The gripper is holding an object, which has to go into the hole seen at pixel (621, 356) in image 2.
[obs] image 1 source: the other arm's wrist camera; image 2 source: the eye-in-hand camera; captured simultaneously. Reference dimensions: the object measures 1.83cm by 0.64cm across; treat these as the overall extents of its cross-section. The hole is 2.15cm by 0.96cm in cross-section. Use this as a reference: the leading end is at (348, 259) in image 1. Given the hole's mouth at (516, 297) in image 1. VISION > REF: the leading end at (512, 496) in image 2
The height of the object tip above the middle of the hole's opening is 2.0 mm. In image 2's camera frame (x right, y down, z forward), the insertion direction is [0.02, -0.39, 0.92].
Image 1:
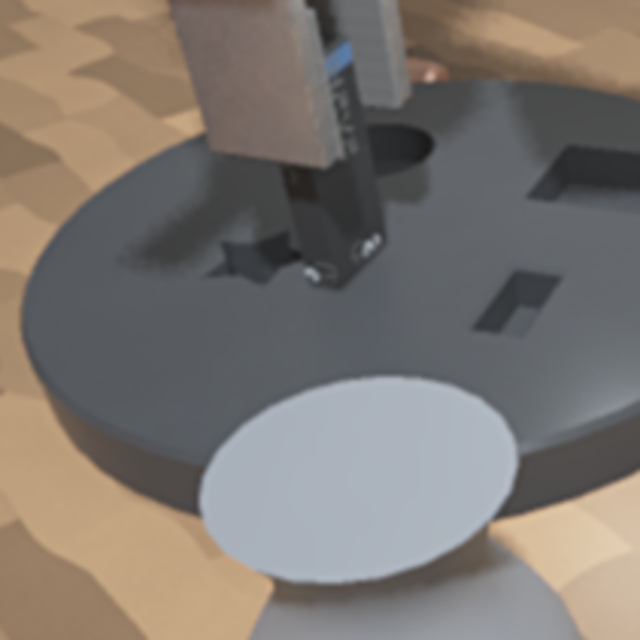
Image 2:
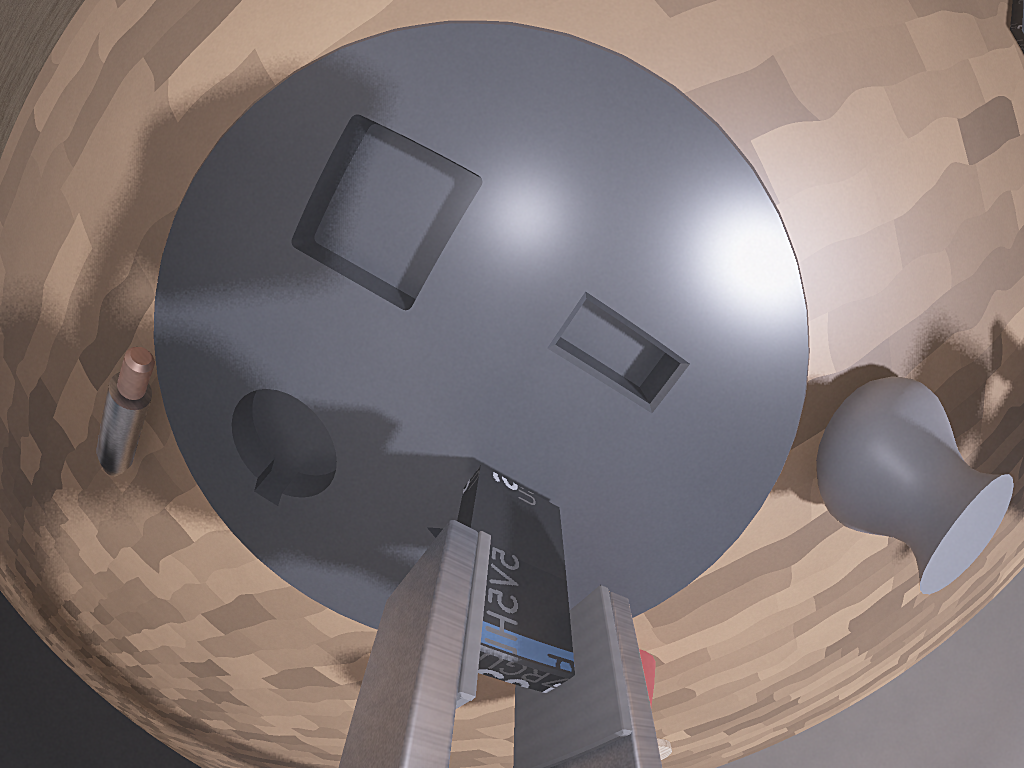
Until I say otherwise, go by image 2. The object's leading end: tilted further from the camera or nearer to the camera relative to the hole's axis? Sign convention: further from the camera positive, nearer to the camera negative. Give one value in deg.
0.0

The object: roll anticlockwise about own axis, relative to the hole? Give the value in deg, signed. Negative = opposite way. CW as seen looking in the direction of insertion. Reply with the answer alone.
-1.8

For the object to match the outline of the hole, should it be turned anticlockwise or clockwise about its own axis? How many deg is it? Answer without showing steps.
1.8° anticlockwise

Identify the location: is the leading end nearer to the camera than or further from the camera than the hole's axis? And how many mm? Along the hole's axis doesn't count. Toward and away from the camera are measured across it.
24.4 mm further

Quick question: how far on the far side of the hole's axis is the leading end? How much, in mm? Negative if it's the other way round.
+24.4

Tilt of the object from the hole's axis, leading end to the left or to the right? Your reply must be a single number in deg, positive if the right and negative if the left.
0.0

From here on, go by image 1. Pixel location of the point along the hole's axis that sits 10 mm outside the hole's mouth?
(511, 248)

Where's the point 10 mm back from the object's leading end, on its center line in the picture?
(338, 211)

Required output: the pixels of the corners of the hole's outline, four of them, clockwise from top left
(514, 264), (562, 271), (519, 334), (468, 326)

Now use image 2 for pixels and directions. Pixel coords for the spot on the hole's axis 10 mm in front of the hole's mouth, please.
(635, 377)

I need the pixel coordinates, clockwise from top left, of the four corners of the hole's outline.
(587, 300), (682, 365), (651, 406), (555, 346)

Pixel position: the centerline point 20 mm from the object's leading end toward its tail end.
(509, 570)

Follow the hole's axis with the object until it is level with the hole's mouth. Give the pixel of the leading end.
(512, 490)

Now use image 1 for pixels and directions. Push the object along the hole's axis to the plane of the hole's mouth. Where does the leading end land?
(350, 268)

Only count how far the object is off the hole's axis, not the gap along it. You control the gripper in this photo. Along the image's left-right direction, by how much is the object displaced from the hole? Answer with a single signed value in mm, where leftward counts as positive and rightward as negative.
+29.1 mm

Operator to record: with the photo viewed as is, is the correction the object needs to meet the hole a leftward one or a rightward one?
Rightward
